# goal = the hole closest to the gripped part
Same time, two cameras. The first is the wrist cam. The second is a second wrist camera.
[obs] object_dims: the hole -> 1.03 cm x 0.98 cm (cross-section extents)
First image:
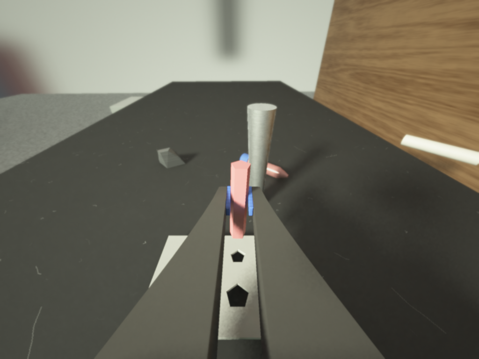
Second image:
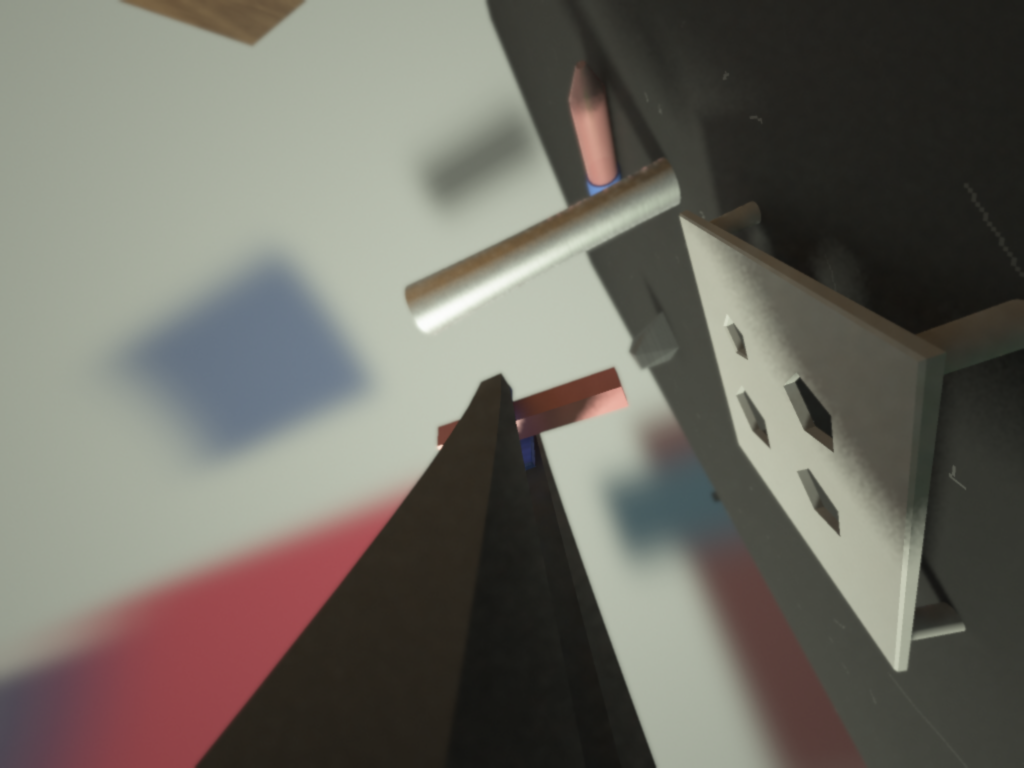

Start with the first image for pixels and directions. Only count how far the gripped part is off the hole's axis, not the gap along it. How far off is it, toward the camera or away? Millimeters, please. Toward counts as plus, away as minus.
+1.1 mm
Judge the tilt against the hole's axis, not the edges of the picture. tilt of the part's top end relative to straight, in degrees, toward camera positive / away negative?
-3°
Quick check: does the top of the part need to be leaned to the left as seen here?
Yes.
